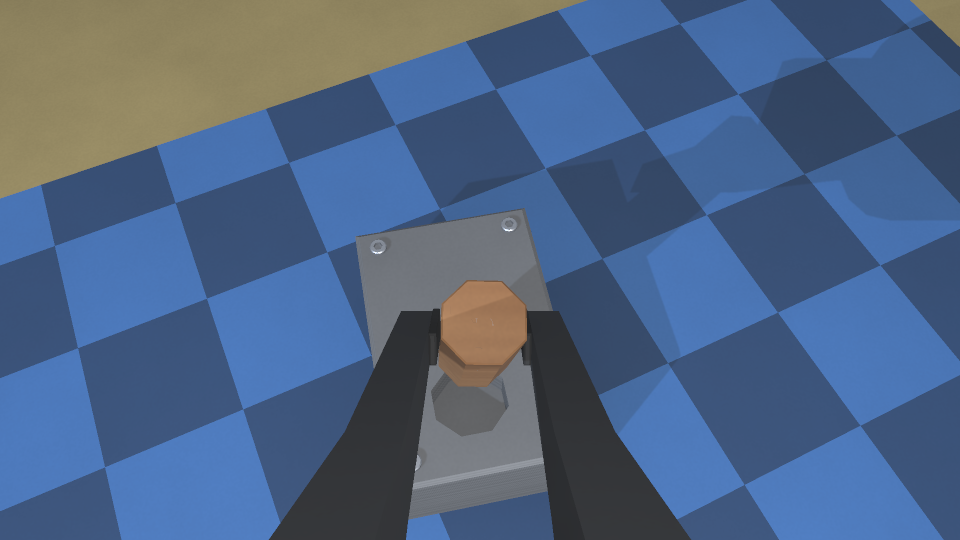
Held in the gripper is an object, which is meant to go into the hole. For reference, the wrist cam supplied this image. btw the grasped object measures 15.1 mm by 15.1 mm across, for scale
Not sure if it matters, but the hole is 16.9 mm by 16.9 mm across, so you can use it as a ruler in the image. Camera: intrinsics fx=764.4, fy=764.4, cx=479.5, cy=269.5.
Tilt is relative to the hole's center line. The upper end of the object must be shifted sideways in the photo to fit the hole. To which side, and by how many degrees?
Left, 3°

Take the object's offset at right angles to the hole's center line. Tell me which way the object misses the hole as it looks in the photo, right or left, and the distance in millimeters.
Right, 1.0 millimeters

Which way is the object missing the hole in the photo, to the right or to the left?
It's missing it to the right.

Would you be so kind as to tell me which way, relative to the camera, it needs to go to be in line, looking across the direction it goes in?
Toward the camera

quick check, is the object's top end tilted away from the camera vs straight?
no

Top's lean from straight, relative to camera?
15° toward the camera.
